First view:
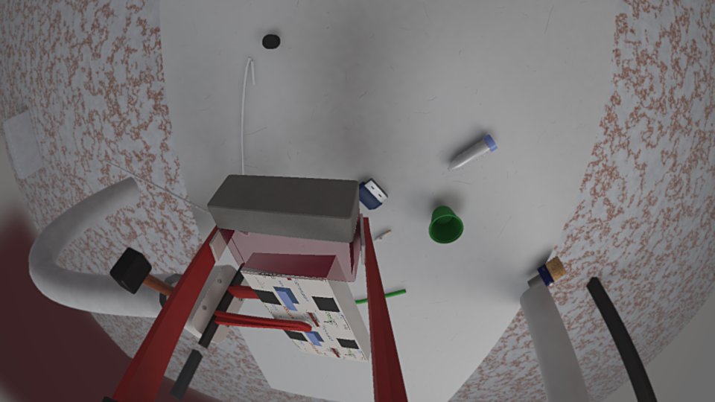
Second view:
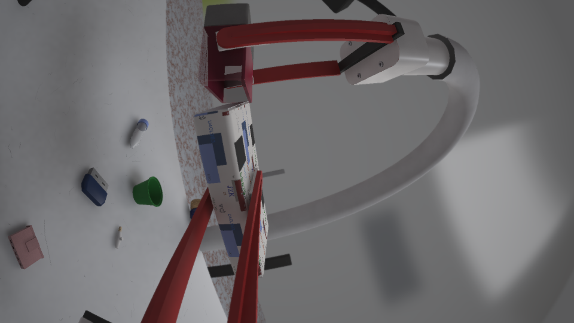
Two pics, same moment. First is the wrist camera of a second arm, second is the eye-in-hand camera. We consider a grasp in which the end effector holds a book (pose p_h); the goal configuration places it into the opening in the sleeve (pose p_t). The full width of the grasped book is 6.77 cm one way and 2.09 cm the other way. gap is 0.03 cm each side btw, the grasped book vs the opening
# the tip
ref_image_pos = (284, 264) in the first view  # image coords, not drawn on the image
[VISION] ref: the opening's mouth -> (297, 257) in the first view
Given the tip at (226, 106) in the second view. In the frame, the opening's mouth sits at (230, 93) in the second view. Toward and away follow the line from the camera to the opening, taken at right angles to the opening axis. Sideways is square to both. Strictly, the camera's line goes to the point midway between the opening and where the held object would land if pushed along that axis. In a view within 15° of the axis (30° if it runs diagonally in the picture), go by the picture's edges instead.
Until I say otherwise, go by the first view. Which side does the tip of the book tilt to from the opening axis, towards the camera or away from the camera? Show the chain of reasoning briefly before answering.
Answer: Tip at (284, 264)
50 mm back along its center line: (310, 309)
If it were straight, that would be at (298, 300)
The difference has a component of 13.4 px towards the camera
At about 1.12 px/mm, that's 13.4 / 1.12 = 12.0 mm
Its rear end leans asin(12.0 / 50) = 14° that way, so its tip points away from the camera
Answer: Away
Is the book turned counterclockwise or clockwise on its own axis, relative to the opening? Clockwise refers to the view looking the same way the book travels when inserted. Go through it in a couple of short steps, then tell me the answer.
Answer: Across its tip, its midline runs from (277, 274) to (290, 254)
Matched to the opening, that would run from (279, 274) to (288, 254)
So it's rolled about 6° counterclockwise
Answer: Counterclockwise
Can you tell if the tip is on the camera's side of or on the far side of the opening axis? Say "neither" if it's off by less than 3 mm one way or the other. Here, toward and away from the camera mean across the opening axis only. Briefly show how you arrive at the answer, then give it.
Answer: The first view: tip at (284, 264), opening at (297, 257)
The second view: tip at (226, 106), opening at (230, 93)
Let g be the gap along the axis, d the offset away from the first view's camera, and s the offset to the right in the first view
s ≈ -9.6 mm
In the first view it looks 1.7 mm out along the axis: 0.63 g - 0.78 d - 0.04 s = 1.7
In the second view it looks 7.9 mm out along the axis: 0.98 g - 0.08 d + 0.2 s = 7.9
Solving: g = 10.6 mm, d = 6.9 mm
Answer: Far side
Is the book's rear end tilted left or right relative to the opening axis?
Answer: Right
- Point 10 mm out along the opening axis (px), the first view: (300, 266)
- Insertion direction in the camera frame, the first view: [-0.04, -0.75, -0.65]
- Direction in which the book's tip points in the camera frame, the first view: [-0.25, -0.83, -0.50]
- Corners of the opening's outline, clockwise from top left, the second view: (202, 81), (240, 80), (249, 102), (224, 102)
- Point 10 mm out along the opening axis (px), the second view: (229, 107)
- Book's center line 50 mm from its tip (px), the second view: (238, 178)
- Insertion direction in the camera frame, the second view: [0.01, -1.00, -0.07]
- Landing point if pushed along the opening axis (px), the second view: (226, 90)
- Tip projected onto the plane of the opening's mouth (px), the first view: (280, 254)
